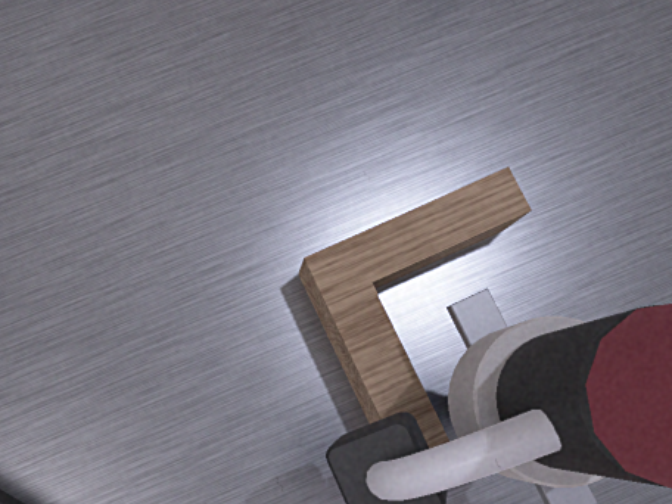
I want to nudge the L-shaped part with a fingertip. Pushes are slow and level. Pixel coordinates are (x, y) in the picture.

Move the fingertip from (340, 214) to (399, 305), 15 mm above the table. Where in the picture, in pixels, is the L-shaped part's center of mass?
(397, 301)

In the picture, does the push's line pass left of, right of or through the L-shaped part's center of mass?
Through it

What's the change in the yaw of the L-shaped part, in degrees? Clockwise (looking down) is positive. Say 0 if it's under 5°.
0
